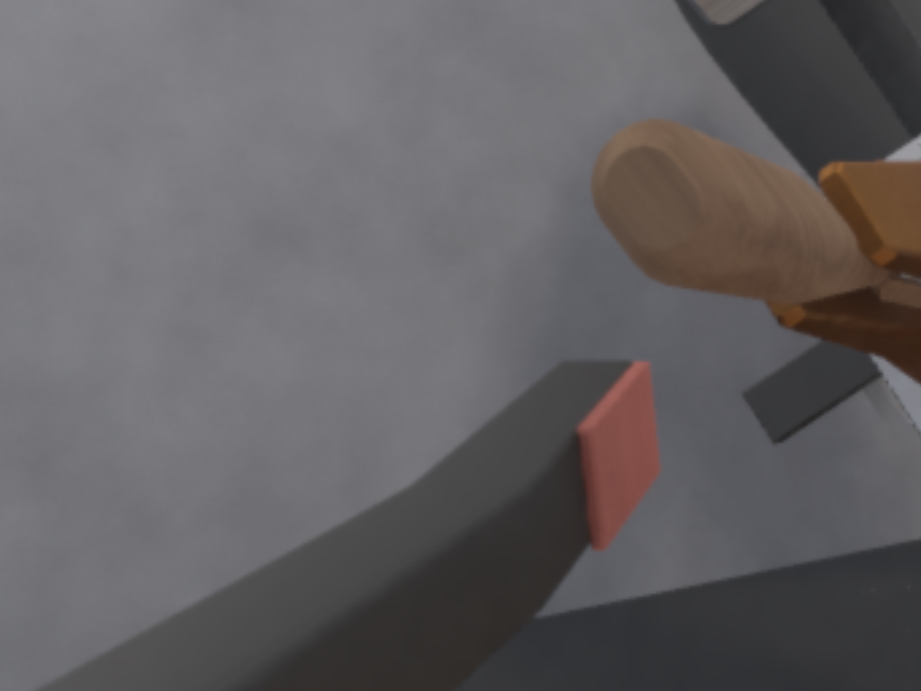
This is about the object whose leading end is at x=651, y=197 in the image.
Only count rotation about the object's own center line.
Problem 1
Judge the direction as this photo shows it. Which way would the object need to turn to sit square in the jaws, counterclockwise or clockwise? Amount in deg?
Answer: Clockwise, 6°
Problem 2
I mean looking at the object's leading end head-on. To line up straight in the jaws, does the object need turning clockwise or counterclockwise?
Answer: Clockwise
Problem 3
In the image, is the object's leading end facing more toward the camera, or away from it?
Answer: Toward
